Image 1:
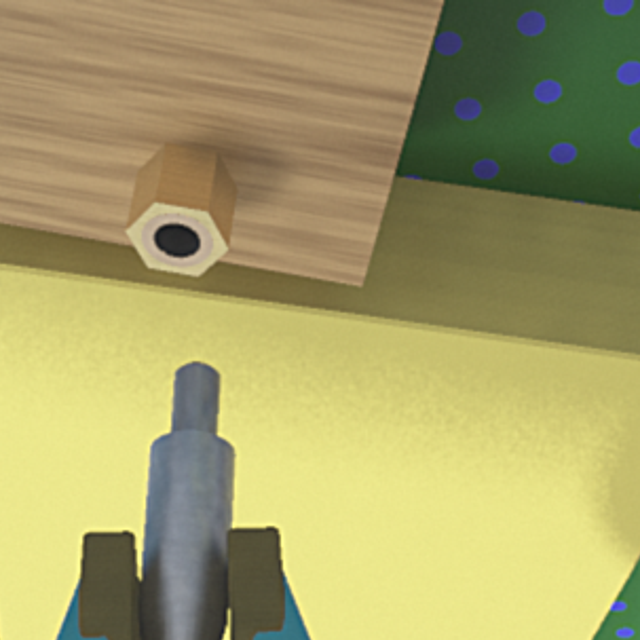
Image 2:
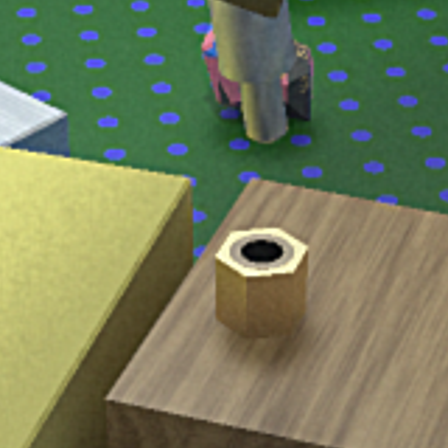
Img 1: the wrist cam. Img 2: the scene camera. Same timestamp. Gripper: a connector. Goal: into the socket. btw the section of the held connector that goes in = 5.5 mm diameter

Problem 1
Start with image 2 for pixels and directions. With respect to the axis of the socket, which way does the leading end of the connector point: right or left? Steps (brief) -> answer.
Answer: Leading end at (267, 134)
10 mm back along its center line: (258, 69)
If it were straight, that would be at (268, 67)
The difference has a component of 10.3 px left
At about 7.76 px/mm, that's 10.3 / 7.76 = 1.3 mm
Its back end leans asin(1.3 / 10) = 7° that way, so its leading end points right
Answer: Right
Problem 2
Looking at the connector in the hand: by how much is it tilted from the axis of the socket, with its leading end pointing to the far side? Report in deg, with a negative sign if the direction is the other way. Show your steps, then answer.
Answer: If it were straight, the connector would be seen about 60° from end-on
It's seen about 58° from end-on
Its back end leans 60 - 58 = 2° to the near side, so its leading end points to the far side
Answer: +2
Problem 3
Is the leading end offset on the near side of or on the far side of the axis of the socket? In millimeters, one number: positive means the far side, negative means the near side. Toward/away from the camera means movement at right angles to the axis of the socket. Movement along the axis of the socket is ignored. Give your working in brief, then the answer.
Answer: Image 2: leading end at (267, 134), socket at (262, 251)
Image 1: leading end at (197, 370), socket at (177, 240)
Let g be the gap along the axis, d the offset away from image 2's camera, and s the offset to the right in image 2
s ≈ 0.6 mm
In image 2 it looks 15.3 mm out along the axis: 0.84 g + 0.55 d = 15.3
In image 1 it looks 5.0 mm across the axis (right is positive): -0.94 d - 0.35 s = 5.0
Solving: g = 21.8 mm, d = -5.5 mm
Answer: -5.5
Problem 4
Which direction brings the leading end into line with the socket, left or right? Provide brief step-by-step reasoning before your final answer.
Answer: Leading end at (267, 134), socket at (262, 251)
Gap along the axis ≈ 22.0 mm
Pushed straight in, it lands at (266, 274)
Its miss has a component of 4.6 px right
Scale that way ≈ 7.24 px/mm
Offset = 4.6 / 7.24 = 0.6 mm
Answer: Left
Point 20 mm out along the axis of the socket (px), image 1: (155, 362)
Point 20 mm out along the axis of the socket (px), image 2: (263, 126)
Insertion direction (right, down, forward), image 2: [-0.04, 0.82, 0.58]
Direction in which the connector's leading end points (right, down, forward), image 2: [0.09, 0.79, 0.61]
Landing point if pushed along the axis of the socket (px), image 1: (219, 233)
